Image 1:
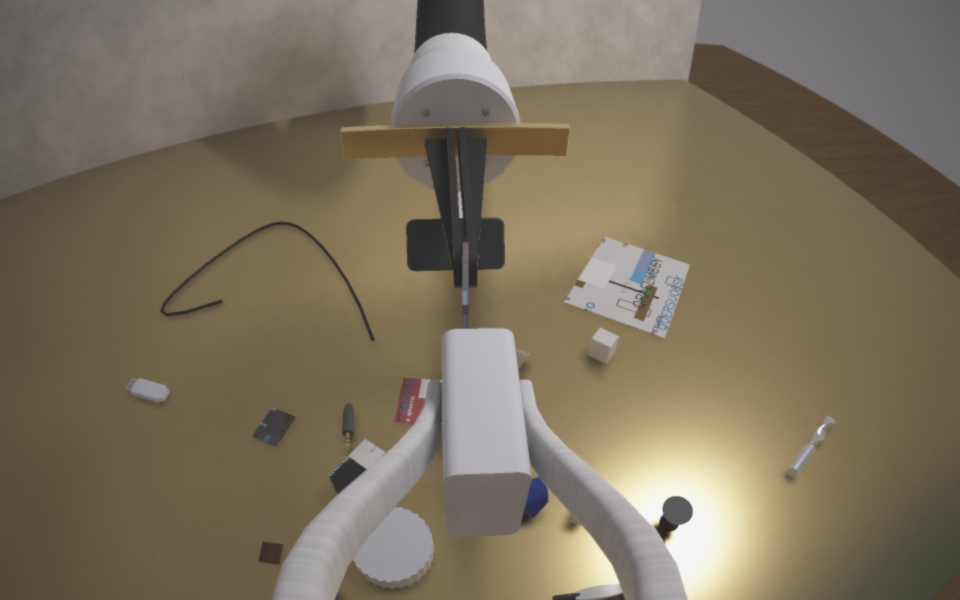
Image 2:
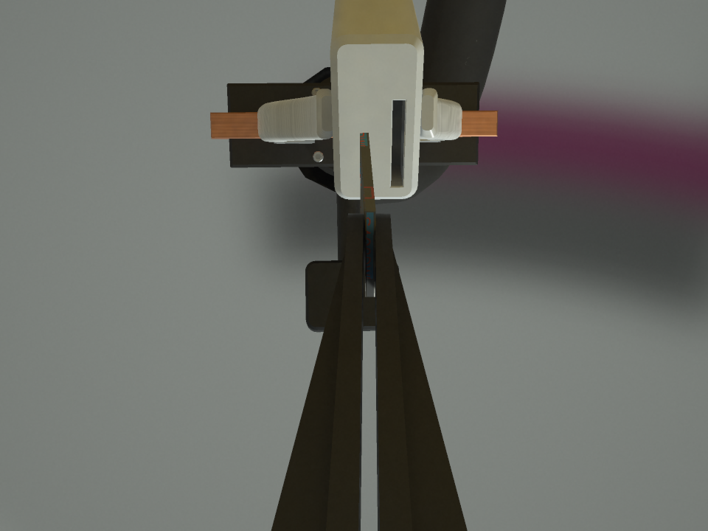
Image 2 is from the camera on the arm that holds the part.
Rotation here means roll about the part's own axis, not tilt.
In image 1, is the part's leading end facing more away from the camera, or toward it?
toward
